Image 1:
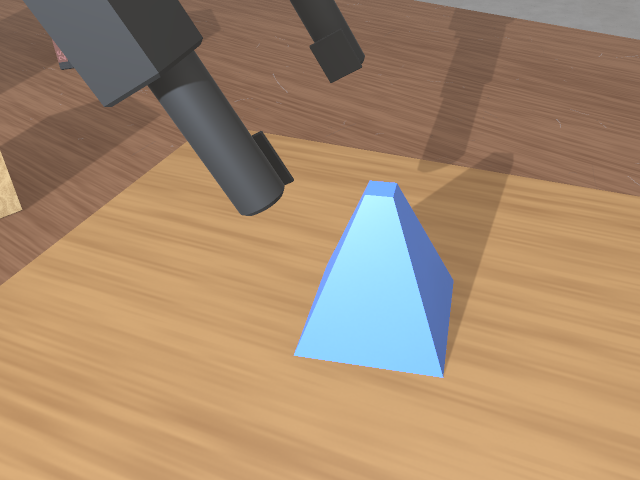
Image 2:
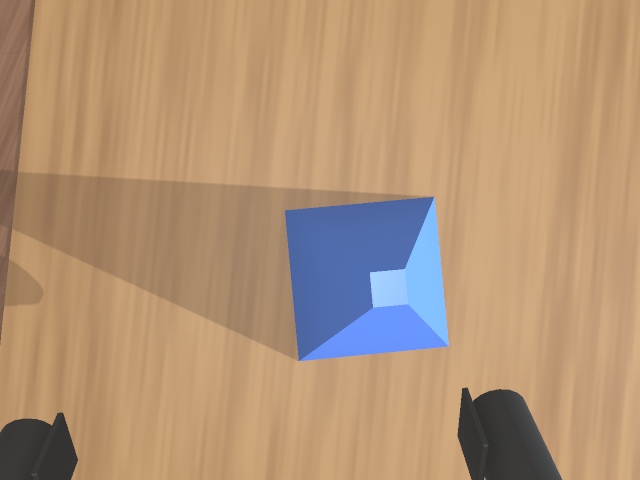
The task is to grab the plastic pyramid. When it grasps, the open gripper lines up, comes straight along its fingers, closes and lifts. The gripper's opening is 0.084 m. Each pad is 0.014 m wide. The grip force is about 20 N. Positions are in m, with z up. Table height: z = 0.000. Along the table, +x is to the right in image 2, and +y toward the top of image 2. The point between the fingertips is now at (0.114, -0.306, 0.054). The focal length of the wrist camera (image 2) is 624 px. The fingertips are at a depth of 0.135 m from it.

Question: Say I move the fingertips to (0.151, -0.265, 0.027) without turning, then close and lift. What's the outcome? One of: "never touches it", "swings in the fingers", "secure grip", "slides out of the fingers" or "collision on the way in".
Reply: secure grip
